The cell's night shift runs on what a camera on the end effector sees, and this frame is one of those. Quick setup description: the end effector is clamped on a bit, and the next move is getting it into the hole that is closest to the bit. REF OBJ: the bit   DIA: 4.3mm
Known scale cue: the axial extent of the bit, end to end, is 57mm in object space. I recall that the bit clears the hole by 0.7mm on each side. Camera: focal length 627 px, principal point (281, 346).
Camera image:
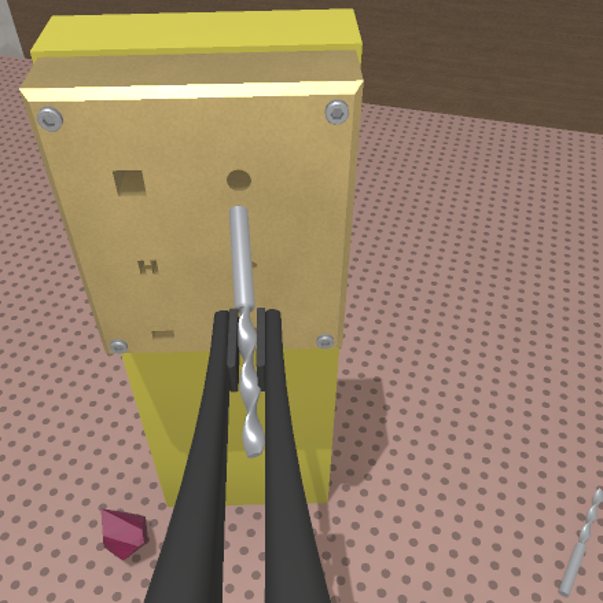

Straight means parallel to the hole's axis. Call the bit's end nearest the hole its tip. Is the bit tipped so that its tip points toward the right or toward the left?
Its tip points toward the left.

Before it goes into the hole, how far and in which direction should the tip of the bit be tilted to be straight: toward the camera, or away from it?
18° away from the camera

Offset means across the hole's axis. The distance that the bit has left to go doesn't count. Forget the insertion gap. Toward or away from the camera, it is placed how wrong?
Too far away from the camera

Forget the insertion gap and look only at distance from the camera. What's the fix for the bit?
Move it toward the camera.

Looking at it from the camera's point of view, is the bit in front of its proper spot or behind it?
behind
